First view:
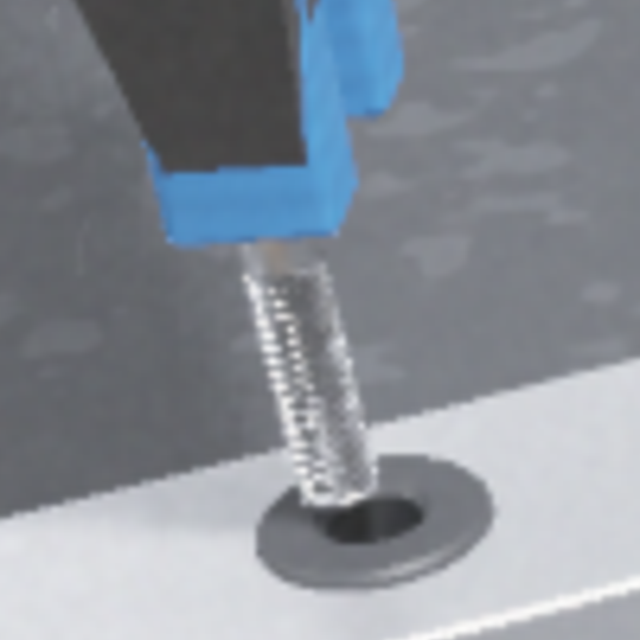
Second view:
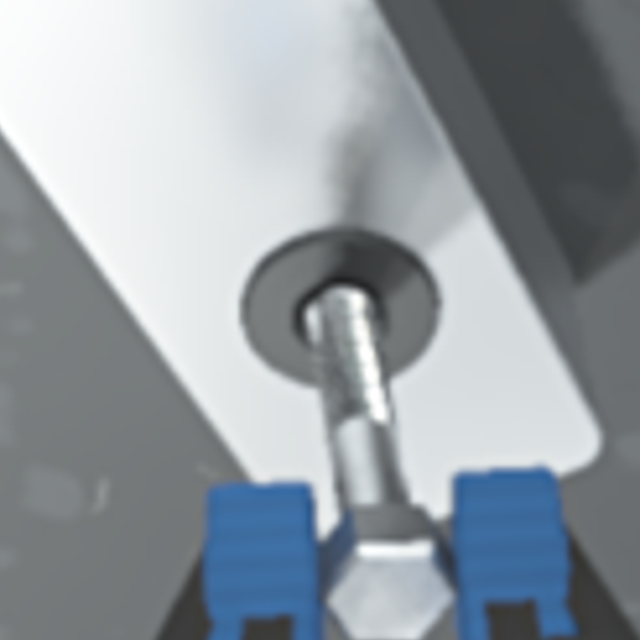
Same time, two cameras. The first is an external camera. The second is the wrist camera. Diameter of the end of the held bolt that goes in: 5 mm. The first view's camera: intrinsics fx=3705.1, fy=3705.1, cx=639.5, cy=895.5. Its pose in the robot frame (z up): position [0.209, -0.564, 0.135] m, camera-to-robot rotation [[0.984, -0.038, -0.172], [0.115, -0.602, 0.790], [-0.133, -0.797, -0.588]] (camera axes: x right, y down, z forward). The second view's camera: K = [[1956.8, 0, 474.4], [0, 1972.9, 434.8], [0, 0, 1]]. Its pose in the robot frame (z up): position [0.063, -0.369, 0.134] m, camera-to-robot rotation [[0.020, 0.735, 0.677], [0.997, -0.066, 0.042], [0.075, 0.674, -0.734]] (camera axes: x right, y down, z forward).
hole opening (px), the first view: (372, 512)
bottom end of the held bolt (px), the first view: (341, 490)
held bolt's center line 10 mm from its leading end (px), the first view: (303, 341)
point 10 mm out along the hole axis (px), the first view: (343, 369)
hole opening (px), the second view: (340, 318)
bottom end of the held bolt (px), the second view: (340, 314)
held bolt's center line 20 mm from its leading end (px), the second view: (372, 492)
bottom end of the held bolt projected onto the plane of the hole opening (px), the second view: (340, 300)
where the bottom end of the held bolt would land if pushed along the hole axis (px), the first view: (346, 513)

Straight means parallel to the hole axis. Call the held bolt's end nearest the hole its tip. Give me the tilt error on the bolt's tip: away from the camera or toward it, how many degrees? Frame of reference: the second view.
Away from the camera, 4°

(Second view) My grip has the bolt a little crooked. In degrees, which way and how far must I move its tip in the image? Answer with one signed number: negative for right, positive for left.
-5°

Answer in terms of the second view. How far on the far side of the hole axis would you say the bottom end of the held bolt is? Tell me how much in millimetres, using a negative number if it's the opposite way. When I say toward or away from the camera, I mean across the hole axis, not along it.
-1.7

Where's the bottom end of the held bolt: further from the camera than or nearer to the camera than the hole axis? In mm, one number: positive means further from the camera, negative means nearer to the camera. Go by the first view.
0.5
